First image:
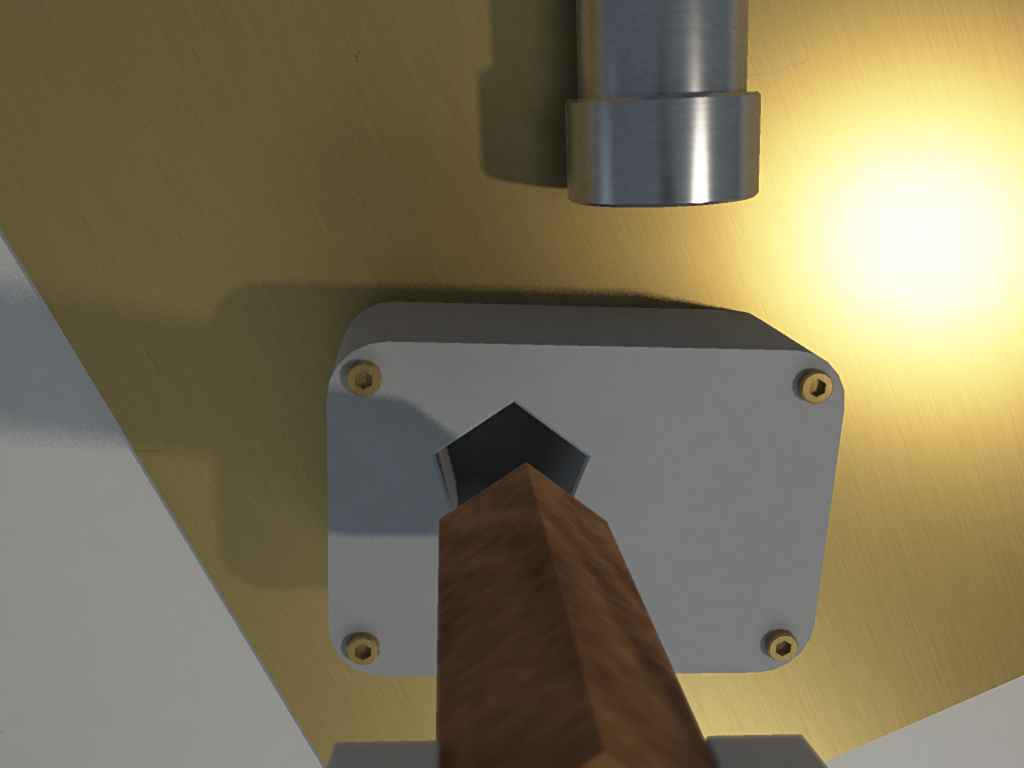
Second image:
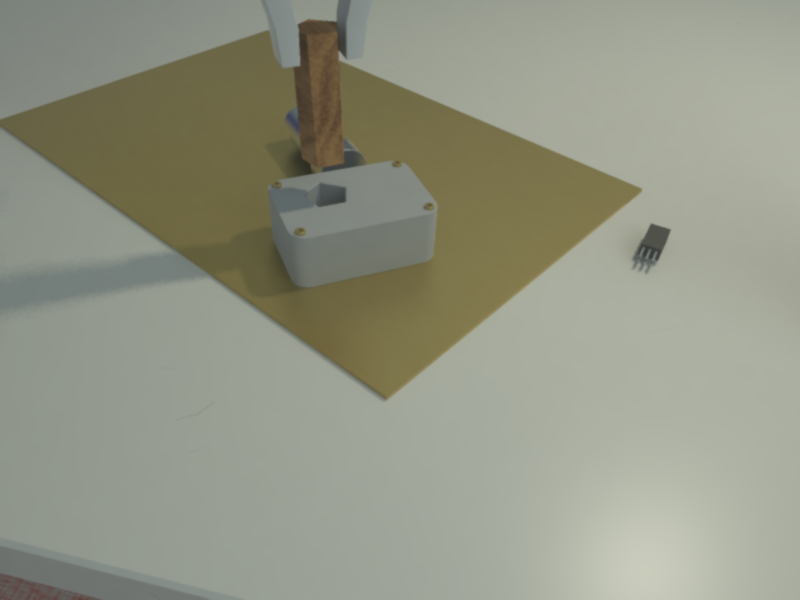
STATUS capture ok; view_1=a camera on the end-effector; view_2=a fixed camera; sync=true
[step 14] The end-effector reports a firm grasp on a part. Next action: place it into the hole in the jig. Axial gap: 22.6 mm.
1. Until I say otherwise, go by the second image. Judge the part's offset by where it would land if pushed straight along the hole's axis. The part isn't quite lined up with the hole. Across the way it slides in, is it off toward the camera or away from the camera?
toward

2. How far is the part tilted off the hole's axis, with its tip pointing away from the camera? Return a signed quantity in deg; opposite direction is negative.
-2

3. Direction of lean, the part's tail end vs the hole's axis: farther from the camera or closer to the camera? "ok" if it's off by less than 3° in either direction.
ok
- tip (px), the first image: (522, 546)
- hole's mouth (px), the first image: (510, 479)
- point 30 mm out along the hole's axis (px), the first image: (530, 565)
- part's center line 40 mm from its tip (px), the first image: (555, 708)
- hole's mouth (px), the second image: (326, 194)
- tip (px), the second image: (325, 157)
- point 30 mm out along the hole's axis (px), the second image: (324, 143)
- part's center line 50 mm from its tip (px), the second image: (318, 59)
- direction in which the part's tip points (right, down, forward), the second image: [0.00, 0.78, 0.63]
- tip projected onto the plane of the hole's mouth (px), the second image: (326, 195)
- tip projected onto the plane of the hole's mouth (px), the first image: (508, 484)

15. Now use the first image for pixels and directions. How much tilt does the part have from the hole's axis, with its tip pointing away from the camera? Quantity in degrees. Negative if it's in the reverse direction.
3
